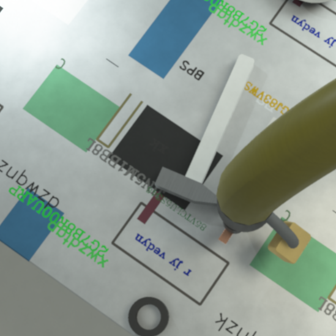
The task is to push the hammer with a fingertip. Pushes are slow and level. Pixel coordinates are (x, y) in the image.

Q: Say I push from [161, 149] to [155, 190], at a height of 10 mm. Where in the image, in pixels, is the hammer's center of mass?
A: [190, 180]

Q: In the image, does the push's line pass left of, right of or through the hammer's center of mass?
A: Left of it

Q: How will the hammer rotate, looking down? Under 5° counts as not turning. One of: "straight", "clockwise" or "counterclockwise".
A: counterclockwise
